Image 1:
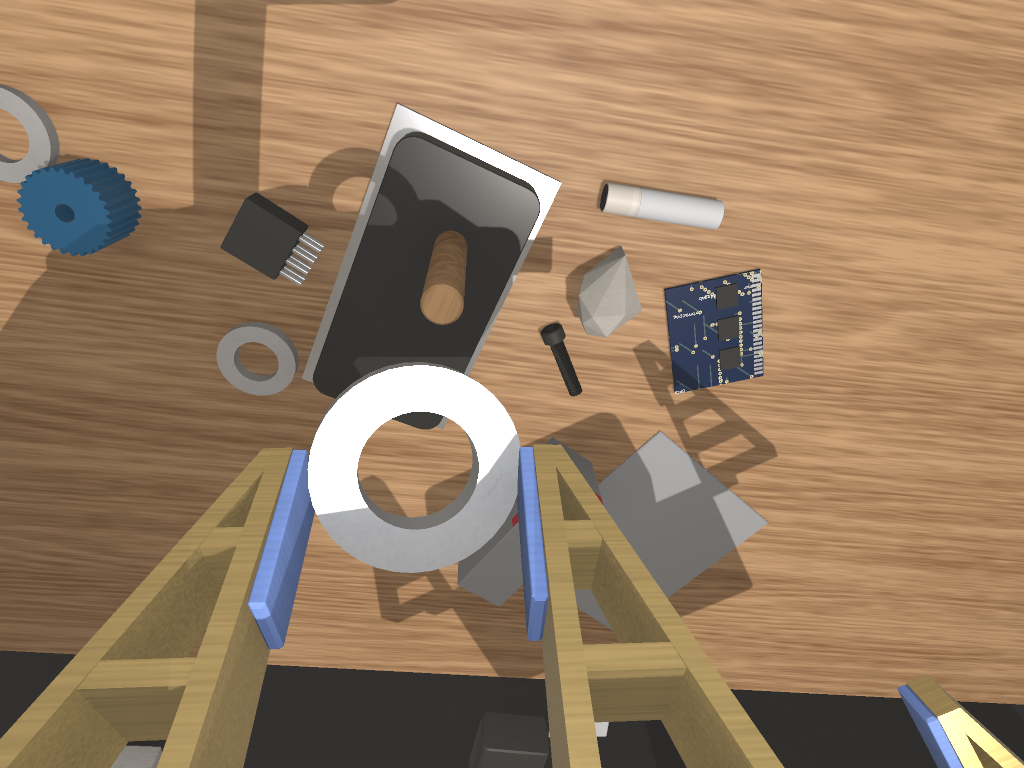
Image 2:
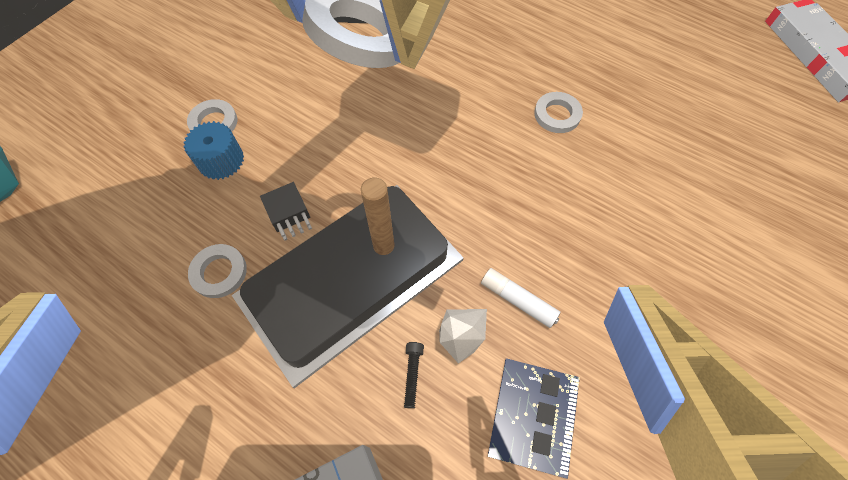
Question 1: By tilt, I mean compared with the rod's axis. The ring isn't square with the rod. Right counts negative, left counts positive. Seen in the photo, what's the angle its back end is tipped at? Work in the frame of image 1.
-8°
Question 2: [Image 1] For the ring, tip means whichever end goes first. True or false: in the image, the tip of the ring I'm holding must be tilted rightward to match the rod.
True
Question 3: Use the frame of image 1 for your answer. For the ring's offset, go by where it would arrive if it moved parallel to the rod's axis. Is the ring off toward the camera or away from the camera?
toward the camera
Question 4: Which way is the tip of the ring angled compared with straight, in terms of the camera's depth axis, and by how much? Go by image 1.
Away from the camera, 22°
